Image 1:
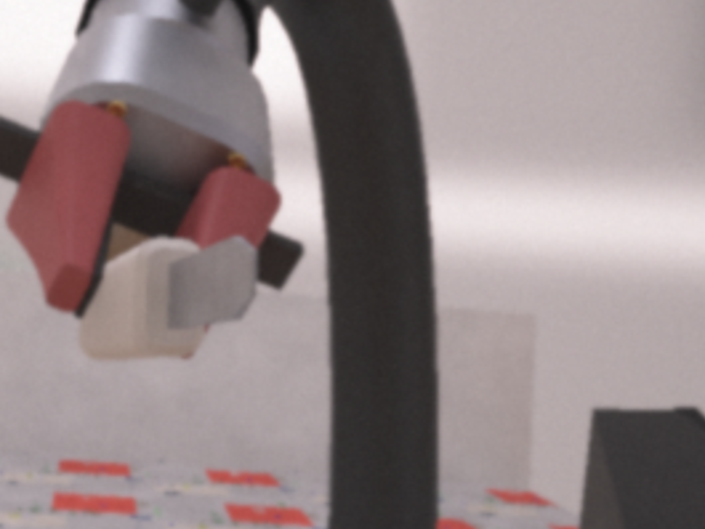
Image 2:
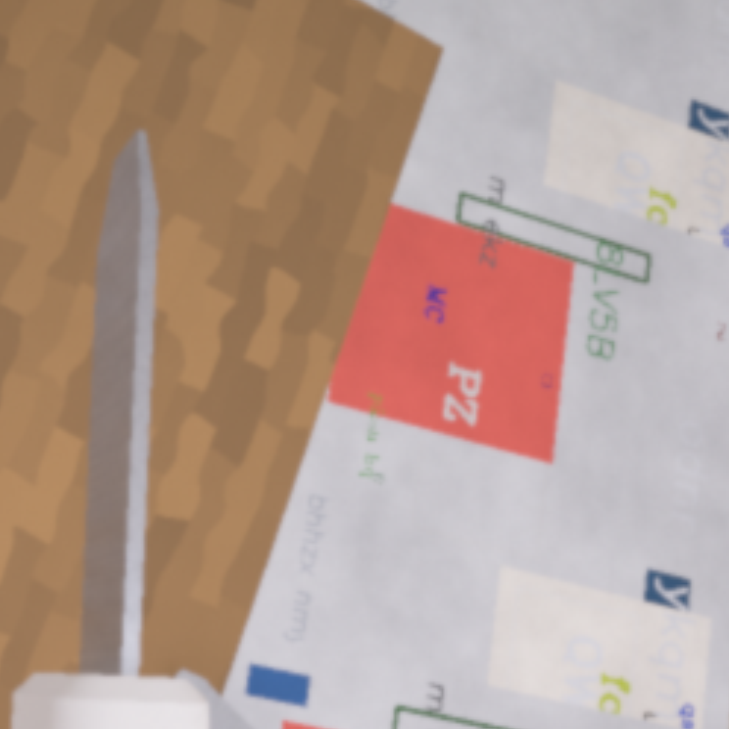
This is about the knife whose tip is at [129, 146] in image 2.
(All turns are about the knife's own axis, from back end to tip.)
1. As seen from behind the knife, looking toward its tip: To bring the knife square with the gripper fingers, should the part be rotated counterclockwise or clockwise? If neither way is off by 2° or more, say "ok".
Counterclockwise

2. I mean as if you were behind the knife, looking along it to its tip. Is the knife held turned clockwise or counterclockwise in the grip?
Clockwise

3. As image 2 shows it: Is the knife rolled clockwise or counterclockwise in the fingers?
Clockwise

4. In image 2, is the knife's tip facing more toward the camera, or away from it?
Away
